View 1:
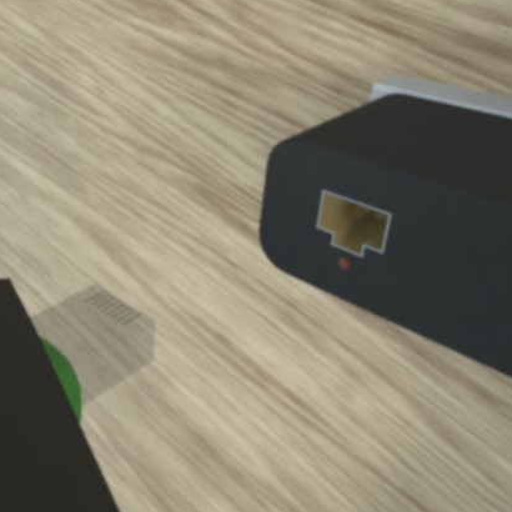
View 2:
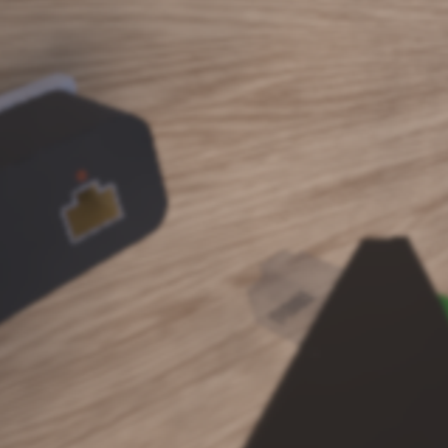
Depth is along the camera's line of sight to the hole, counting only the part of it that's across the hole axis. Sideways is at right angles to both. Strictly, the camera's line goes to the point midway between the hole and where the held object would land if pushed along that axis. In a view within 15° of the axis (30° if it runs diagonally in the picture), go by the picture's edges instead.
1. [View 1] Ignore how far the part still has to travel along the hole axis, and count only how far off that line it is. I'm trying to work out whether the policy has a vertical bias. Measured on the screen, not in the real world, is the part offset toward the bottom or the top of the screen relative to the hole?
Top
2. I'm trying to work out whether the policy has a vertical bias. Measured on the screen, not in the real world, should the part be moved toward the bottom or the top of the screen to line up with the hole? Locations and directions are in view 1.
Bottom
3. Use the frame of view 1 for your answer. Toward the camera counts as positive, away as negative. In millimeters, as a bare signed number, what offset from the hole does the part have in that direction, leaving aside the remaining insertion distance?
-4
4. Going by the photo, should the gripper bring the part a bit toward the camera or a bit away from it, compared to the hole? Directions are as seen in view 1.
A bit toward the camera, 4 mm.
